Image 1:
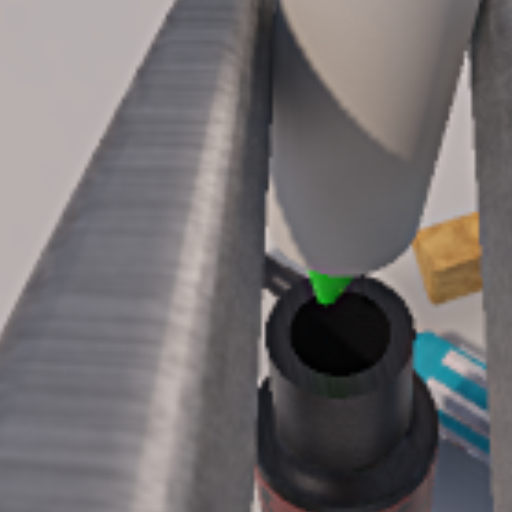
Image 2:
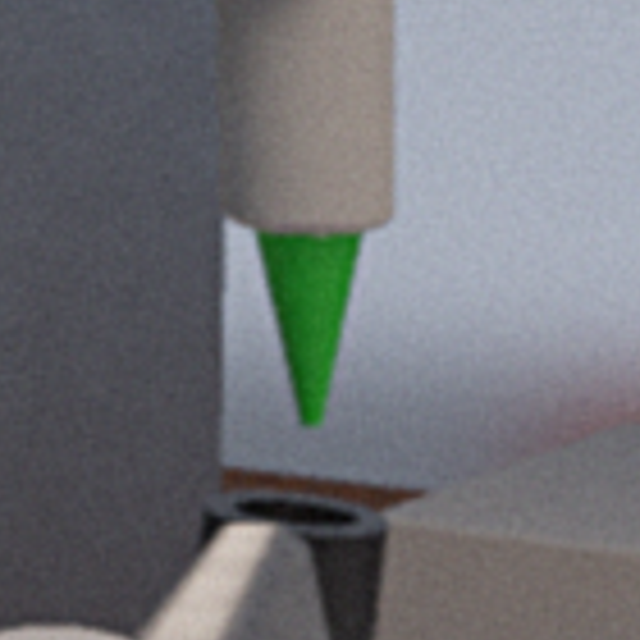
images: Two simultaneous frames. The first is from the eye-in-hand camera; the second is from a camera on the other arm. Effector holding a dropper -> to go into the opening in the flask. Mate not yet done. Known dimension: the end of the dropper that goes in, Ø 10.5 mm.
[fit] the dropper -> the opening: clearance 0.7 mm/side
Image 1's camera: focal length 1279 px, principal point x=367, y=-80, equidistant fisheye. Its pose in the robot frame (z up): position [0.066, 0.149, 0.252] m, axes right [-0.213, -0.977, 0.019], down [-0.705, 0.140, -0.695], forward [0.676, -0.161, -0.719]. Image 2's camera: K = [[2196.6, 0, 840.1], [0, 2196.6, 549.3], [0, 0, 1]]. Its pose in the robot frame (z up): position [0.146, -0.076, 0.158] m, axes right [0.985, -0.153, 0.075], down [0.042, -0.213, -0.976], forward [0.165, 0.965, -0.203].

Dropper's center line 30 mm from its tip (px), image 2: x=307, y=107
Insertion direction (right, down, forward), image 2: [-0.16, 0.97, 0.19]
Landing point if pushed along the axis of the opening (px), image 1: x=328, y=333
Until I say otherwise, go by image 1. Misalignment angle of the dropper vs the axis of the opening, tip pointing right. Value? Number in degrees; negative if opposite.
-5.4
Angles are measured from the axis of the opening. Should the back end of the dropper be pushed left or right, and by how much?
Left, 5.4°
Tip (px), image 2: x=311, y=425
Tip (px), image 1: x=326, y=296
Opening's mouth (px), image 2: x=297, y=512
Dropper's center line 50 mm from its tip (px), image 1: x=372, y=20
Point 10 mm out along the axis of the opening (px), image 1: x=338, y=287
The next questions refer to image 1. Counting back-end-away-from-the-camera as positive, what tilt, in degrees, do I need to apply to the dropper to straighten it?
5.9 degrees
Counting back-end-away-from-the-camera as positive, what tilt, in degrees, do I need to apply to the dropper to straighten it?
5.9 degrees
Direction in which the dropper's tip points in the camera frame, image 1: [-0.10, 0.68, 0.72]
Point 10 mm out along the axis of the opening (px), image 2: x=309, y=410
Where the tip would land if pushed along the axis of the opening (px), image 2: x=301, y=510
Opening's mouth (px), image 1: x=340, y=332
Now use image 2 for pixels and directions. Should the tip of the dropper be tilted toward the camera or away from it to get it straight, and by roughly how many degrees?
Toward the camera, 4.0°
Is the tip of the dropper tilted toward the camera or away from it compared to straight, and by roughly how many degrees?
Away from the camera, 4.0°
